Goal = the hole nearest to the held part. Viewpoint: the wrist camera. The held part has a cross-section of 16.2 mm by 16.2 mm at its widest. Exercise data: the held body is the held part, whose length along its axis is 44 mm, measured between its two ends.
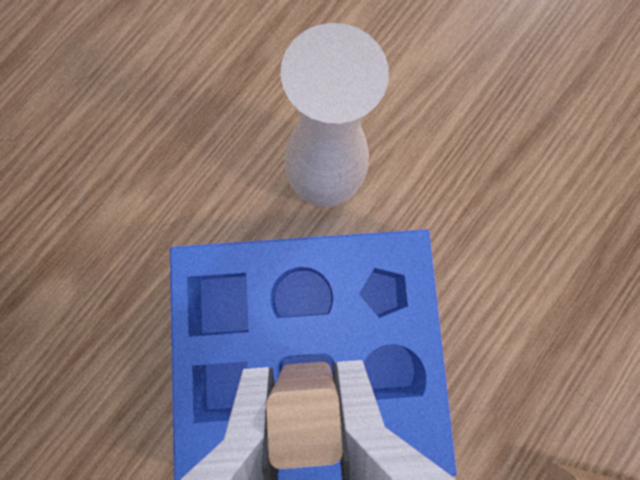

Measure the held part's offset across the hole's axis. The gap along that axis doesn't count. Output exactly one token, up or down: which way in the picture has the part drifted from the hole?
down
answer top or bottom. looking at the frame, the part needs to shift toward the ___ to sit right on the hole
top
